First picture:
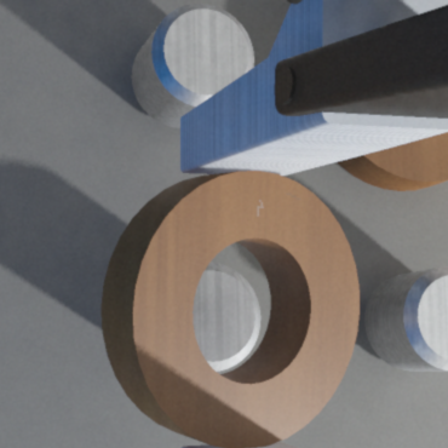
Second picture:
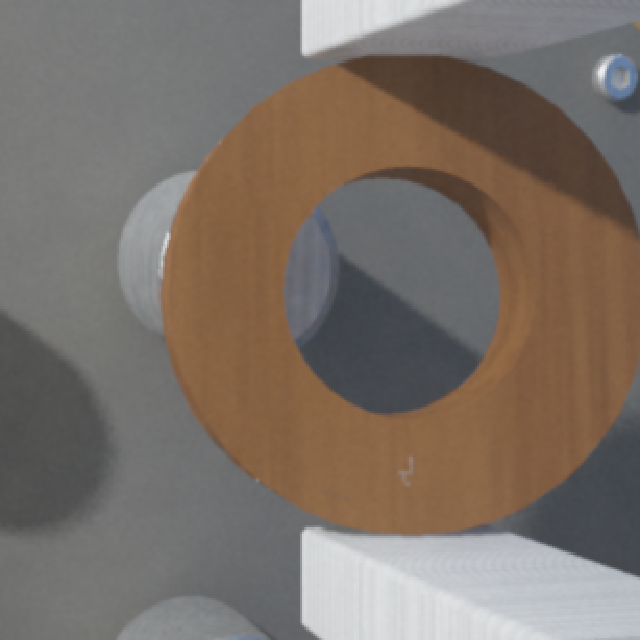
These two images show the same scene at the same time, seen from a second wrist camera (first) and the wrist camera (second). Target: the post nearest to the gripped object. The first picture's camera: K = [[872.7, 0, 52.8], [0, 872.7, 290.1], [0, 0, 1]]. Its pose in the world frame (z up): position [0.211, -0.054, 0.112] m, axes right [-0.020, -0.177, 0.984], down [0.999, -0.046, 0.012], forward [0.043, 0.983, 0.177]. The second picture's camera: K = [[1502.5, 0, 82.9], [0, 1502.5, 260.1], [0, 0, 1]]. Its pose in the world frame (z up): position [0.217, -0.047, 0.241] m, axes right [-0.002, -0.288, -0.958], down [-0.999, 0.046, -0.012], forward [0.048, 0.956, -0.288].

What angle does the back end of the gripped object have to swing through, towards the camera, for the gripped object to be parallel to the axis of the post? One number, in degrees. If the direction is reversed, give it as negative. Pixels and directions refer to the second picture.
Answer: -16
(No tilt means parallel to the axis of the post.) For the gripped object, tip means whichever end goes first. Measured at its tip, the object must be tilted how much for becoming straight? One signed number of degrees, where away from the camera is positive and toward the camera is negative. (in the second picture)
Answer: -16°
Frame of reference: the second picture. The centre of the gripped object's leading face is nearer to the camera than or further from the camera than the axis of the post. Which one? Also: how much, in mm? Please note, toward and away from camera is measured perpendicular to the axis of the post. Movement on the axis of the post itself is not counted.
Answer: Further, 6 mm
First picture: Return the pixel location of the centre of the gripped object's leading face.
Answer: [215, 306]
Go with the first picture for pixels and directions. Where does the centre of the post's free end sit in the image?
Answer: [212, 315]
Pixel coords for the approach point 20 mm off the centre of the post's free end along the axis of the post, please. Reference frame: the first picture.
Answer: [253, 308]
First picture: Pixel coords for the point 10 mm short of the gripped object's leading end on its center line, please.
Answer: [251, 311]
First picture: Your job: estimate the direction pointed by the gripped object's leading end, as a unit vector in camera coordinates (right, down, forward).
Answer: [-0.43, -0.05, 0.90]
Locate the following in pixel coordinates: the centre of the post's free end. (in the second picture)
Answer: [258, 273]
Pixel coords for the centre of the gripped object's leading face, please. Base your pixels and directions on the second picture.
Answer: [384, 295]
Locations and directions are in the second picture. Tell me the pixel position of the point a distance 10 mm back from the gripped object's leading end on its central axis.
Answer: [408, 292]
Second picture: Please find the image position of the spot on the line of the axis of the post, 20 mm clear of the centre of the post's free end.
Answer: [337, 292]
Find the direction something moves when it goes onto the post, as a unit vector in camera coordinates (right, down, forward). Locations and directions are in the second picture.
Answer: [-0.29, -0.09, 0.95]
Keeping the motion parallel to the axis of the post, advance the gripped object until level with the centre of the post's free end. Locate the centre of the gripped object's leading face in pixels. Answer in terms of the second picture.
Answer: [307, 277]
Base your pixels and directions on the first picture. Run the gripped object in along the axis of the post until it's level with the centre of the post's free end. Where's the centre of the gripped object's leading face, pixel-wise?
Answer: [182, 313]
